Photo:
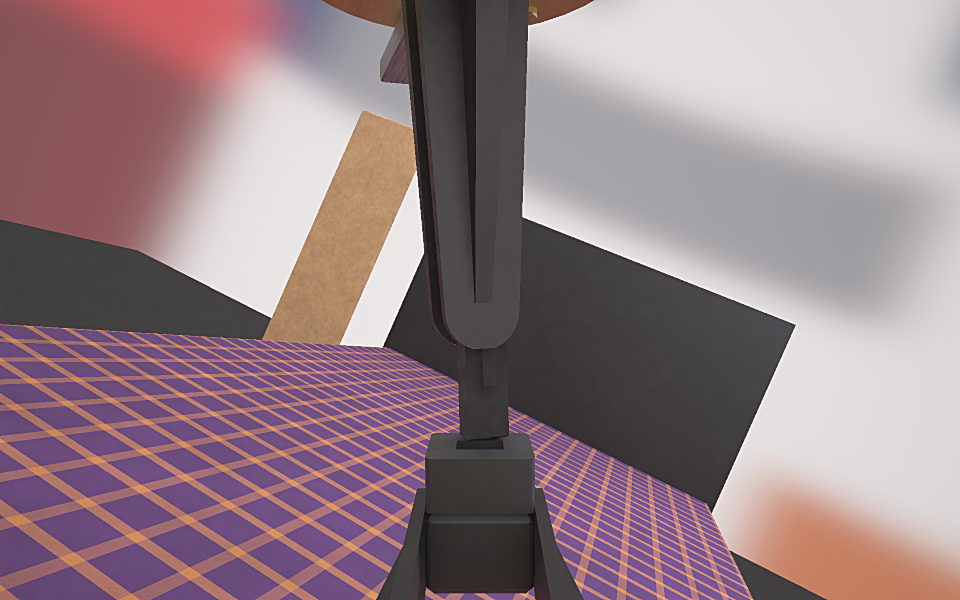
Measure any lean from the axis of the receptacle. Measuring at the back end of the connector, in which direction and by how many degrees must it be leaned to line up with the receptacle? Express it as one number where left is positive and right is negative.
-2°
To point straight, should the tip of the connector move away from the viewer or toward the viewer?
away
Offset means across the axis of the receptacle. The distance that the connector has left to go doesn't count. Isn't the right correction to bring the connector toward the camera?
Yes
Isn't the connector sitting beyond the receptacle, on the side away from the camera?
Yes
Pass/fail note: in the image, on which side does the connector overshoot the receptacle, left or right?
Right
